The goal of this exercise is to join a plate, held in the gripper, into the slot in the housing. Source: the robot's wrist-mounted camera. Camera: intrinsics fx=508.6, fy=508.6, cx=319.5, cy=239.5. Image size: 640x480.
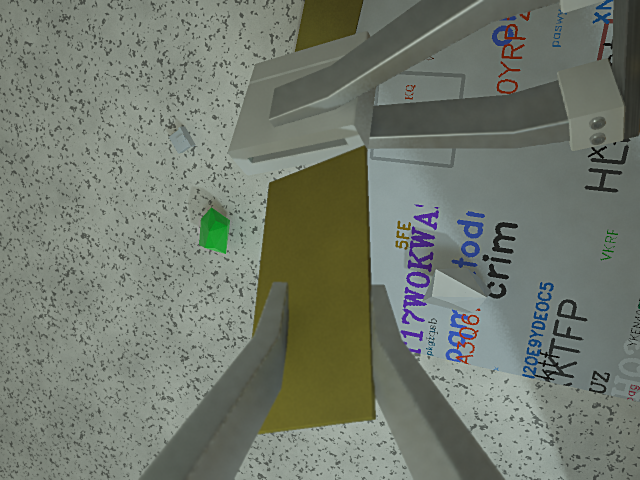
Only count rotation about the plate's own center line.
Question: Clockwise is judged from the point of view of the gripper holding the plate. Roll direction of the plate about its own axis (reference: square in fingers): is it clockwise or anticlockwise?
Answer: Anticlockwise
